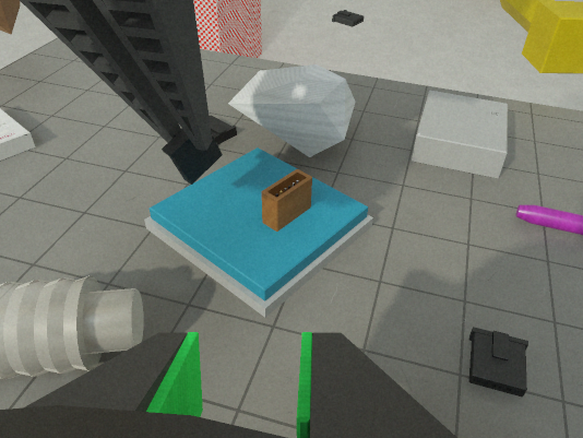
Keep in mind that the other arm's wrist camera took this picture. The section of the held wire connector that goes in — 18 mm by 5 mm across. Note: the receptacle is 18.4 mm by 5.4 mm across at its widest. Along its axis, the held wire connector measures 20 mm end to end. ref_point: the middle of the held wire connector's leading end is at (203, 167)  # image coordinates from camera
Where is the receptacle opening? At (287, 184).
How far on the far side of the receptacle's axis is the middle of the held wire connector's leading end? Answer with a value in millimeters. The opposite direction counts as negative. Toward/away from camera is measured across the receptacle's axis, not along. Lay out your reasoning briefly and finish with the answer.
Leading end at (203, 167), receptacle at (287, 184)
Gap along the axis ≈ 4.8 mm
Pushed straight in, it lands at (204, 176)
Its miss has a component of 11.2 px farther from the camera
Scale that way ≈ 1.46 px/mm
Offset = 11.2 / 1.46 = 7.7 mm
Answer: +7.7
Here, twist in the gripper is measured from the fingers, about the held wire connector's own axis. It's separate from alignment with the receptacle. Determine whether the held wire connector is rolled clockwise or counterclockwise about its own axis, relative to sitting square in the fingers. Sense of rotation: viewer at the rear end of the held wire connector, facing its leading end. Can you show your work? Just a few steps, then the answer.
Across its leading end, its midline runs from (187, 182) to (219, 152)
Square in the fingers, that would run from (193, 185) to (213, 150)
So it's rolled about 20° clockwise
Answer: clockwise
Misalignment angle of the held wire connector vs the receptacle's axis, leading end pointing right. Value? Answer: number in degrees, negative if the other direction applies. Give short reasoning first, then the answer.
Leading end at (203, 167)
20 mm back along its center line: (185, 135)
If it were straight, that would be at (198, 124)
The difference has a component of 13.2 px left
At about 2.71 px/mm, that's 13.2 / 2.71 = 4.9 mm
Its rear end leans asin(4.9 / 20) = 14° that way, so its leading end points right
Answer: +14
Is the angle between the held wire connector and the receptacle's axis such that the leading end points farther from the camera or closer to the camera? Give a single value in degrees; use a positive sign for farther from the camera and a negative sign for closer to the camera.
+15
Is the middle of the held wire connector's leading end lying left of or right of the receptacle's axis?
left
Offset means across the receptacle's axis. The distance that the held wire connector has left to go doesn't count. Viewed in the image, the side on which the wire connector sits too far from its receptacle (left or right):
Left
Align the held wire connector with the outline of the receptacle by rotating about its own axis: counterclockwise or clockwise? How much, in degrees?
counterclockwise, 1°
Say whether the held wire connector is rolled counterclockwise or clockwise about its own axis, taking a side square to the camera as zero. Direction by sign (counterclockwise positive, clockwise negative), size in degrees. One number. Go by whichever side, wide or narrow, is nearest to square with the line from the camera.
+21
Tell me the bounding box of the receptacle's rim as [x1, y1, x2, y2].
[267, 172, 307, 197]
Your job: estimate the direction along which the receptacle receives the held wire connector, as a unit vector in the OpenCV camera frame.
[-0.05, 0.77, 0.64]
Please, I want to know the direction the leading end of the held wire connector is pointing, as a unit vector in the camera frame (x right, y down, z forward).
[0.16, 0.54, 0.83]
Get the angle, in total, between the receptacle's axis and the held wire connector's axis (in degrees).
21°
